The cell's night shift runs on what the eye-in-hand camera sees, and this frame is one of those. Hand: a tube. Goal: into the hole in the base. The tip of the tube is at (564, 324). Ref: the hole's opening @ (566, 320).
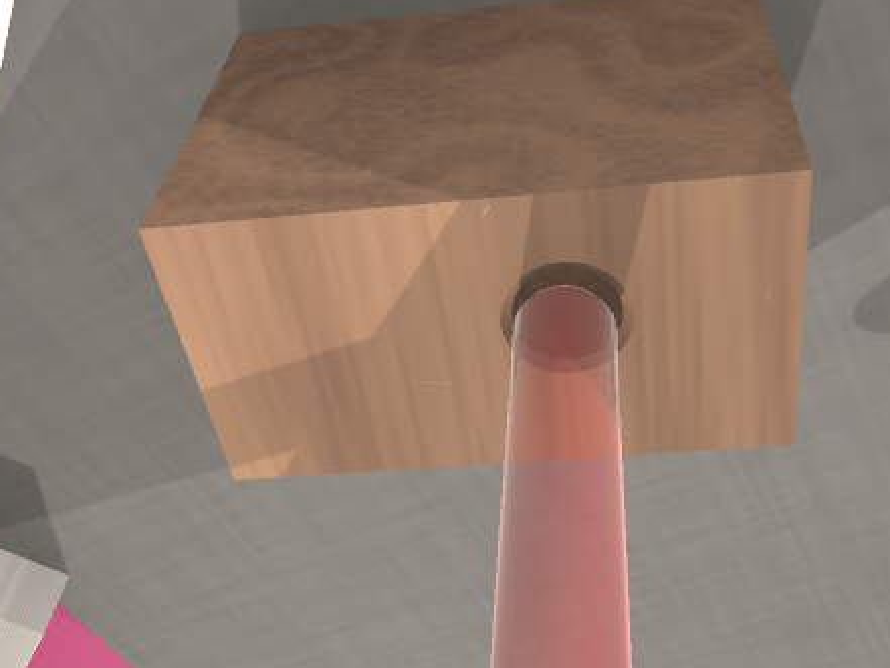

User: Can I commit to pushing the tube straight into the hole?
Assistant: Yes. It's lined up and straight, so slide it straight in.
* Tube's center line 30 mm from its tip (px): (562, 561)
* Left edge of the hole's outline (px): (510, 320)
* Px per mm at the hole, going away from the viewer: 9.2
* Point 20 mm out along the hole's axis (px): (565, 464)
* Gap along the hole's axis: 0 mm
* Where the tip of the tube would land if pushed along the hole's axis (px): (564, 323)
